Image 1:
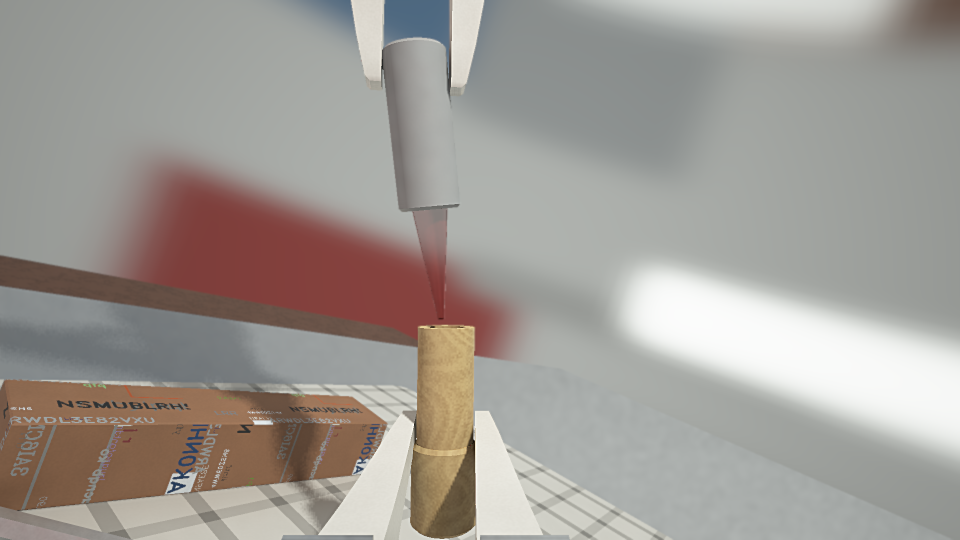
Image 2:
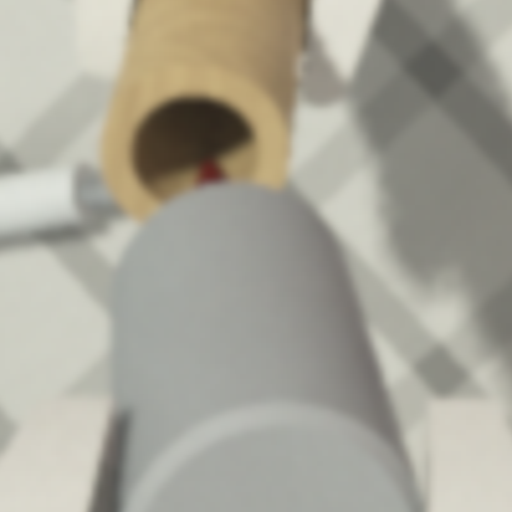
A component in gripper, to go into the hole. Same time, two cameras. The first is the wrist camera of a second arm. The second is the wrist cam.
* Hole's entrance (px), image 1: (446, 327)
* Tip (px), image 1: (441, 318)
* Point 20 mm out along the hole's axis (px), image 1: (447, 265)
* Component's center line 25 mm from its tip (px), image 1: (433, 242)
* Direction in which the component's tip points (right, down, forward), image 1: [0.09, 0.99, 0.14]
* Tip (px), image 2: (210, 171)
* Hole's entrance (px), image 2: (195, 153)
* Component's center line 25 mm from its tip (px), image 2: (224, 255)
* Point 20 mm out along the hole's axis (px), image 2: (175, 254)
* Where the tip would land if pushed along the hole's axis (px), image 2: (213, 159)
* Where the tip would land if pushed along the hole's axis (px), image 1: (440, 326)

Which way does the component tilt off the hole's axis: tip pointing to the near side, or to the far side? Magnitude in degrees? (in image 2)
11 deg to the far side

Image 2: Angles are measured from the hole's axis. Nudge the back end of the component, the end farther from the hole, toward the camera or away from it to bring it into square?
Away from it

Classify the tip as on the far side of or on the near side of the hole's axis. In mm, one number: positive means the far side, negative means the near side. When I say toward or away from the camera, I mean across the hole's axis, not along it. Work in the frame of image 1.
0.4

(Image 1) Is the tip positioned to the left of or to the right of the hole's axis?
Left
